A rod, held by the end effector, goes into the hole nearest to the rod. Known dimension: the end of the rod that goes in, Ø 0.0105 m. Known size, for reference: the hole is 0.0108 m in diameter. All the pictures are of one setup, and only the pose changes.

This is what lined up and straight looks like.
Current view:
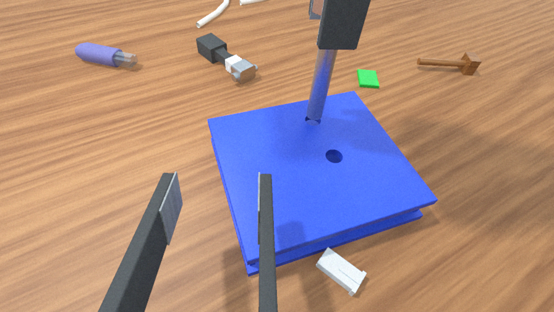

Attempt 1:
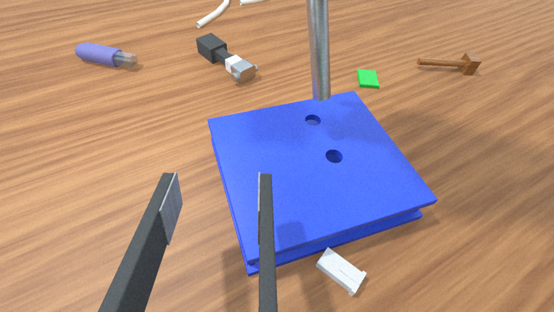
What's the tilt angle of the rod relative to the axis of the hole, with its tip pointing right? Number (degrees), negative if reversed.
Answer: 14.1

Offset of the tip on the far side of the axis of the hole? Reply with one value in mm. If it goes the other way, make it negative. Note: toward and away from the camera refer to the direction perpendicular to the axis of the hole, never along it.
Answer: -9.8
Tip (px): (321, 96)
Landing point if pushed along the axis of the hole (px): (314, 130)

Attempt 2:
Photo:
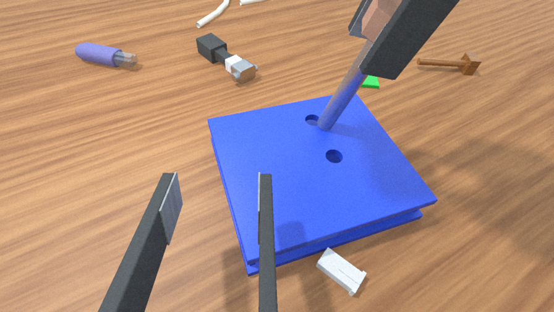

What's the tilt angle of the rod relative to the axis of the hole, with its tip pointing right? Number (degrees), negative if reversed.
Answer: -13.4

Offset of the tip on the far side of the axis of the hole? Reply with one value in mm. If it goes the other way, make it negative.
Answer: -3.1
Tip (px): (324, 124)
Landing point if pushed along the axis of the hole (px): (324, 125)

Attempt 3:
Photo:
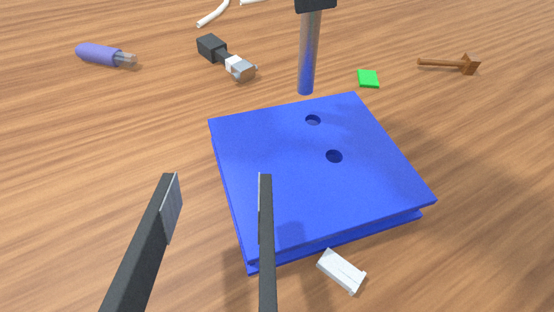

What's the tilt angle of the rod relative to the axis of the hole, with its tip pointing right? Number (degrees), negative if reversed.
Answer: 3.5

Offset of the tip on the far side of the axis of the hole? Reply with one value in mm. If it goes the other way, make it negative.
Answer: 3.7
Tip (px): (304, 90)
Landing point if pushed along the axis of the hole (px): (300, 114)

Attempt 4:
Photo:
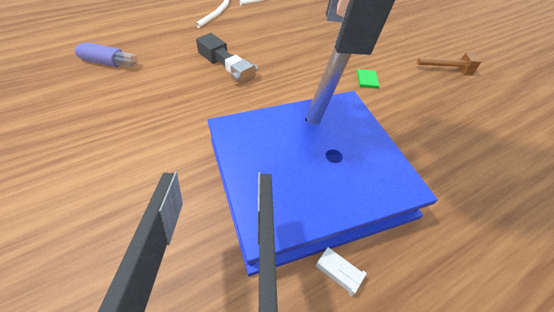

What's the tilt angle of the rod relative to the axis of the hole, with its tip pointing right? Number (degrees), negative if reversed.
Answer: -9.4

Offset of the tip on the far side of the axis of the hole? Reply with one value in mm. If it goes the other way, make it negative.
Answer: 0.0
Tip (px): (313, 118)
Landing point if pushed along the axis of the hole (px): (313, 119)
